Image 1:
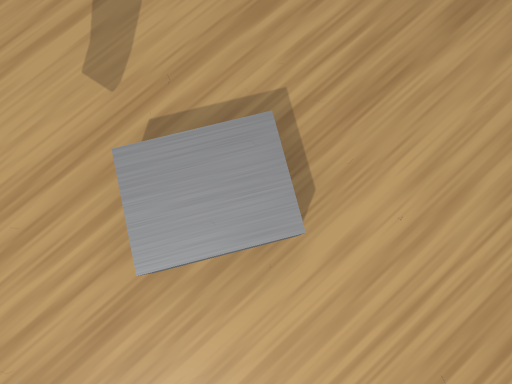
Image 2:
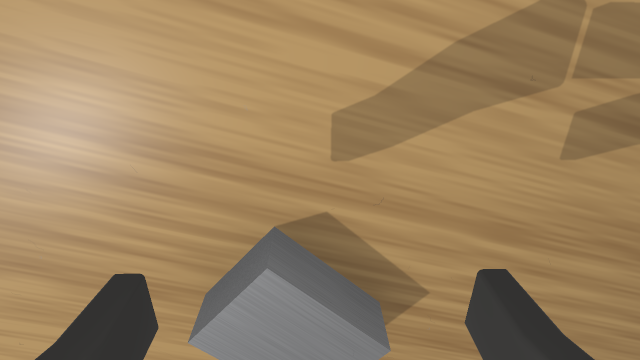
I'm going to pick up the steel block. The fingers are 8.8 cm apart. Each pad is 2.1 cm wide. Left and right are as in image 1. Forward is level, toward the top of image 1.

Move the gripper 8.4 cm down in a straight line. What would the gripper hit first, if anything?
The table
